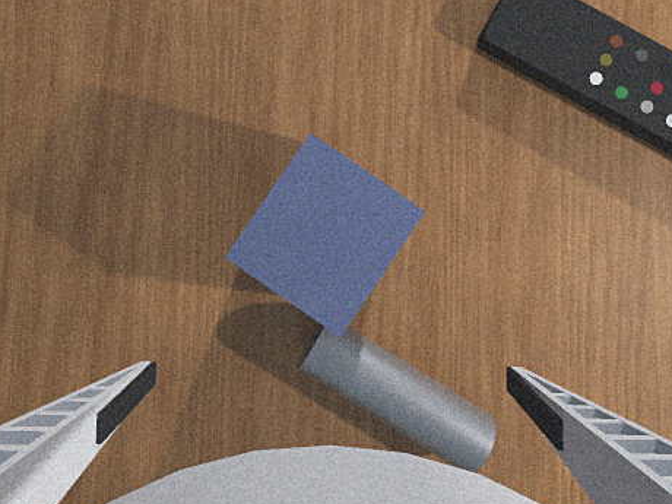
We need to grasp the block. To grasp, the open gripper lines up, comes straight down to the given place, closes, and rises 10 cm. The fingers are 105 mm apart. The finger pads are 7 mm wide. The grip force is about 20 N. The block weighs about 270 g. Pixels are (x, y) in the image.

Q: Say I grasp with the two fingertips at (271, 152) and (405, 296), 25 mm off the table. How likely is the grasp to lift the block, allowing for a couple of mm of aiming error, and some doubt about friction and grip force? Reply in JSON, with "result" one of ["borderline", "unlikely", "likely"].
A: {"result": "likely"}
